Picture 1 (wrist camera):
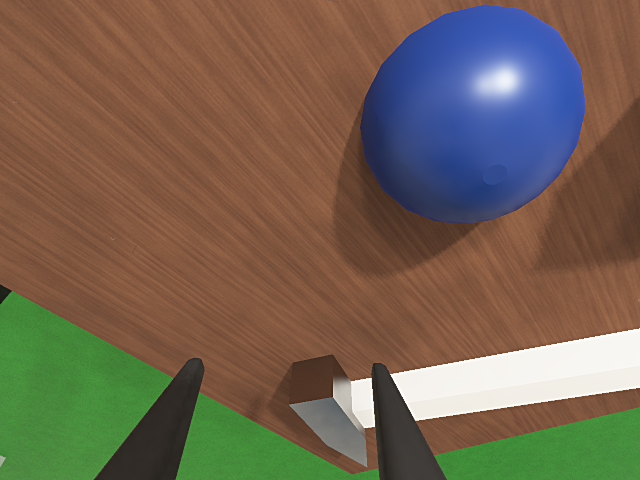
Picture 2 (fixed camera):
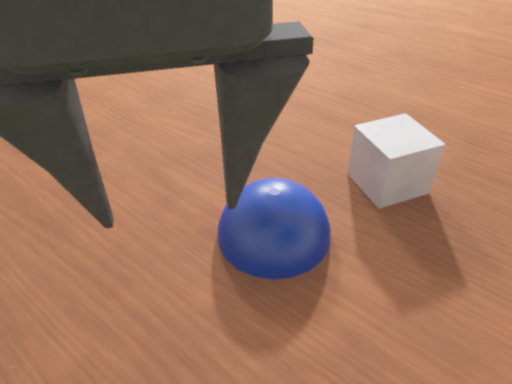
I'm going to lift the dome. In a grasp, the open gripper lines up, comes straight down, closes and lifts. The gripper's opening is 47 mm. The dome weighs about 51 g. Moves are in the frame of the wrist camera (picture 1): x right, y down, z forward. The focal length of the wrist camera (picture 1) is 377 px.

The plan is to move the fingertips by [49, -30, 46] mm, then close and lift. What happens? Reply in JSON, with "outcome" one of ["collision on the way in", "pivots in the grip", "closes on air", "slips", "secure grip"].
{"outcome": "closes on air"}
